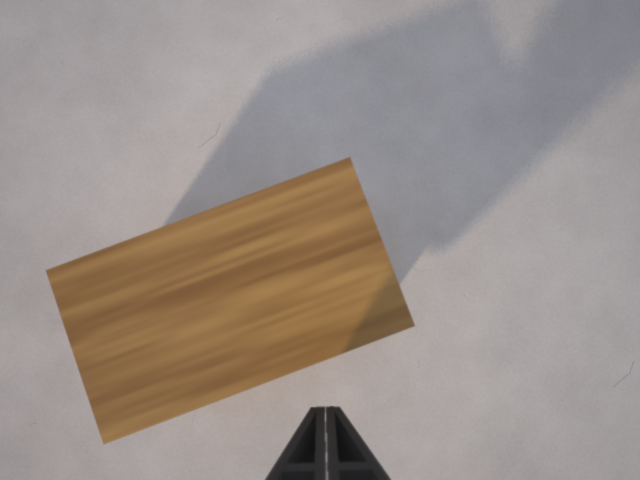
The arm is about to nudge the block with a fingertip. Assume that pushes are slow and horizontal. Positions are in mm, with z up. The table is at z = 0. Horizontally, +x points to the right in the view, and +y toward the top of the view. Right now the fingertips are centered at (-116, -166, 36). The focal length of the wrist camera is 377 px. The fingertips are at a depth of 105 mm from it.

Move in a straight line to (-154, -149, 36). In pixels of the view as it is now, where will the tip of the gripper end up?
(190, 362)

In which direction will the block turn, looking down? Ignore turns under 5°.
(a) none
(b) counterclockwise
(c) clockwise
c

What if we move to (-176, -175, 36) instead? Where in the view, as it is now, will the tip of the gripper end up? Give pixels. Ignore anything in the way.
(110, 458)

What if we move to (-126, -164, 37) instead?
(290, 421)

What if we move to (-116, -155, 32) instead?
(325, 381)

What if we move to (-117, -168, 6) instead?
(321, 395)

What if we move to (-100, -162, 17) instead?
(373, 387)
